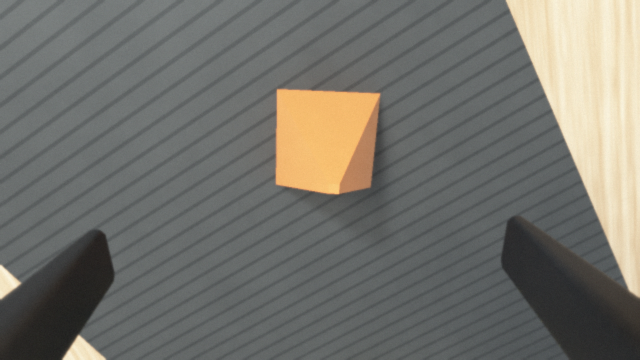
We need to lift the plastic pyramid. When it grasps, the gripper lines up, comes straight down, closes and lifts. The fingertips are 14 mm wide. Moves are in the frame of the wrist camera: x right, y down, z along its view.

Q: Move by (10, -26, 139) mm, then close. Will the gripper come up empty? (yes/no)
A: no

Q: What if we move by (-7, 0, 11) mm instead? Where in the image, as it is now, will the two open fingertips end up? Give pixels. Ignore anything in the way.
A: (104, 247) and (460, 235)

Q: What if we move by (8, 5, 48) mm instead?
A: (199, 246) and (469, 237)

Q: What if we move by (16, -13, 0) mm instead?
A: (179, 197) and (571, 185)
